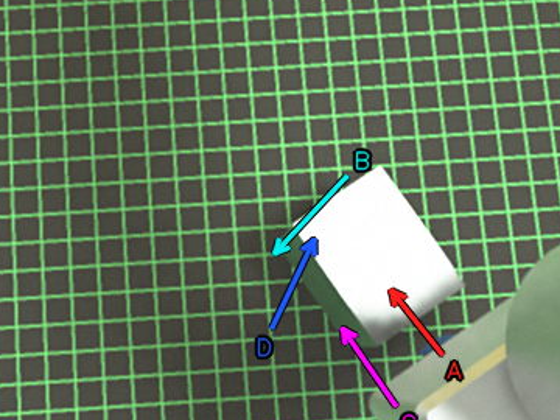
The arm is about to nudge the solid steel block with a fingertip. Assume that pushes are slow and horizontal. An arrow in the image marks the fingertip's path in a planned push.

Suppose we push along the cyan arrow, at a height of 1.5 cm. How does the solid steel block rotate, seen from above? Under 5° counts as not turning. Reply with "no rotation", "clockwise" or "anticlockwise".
anticlockwise
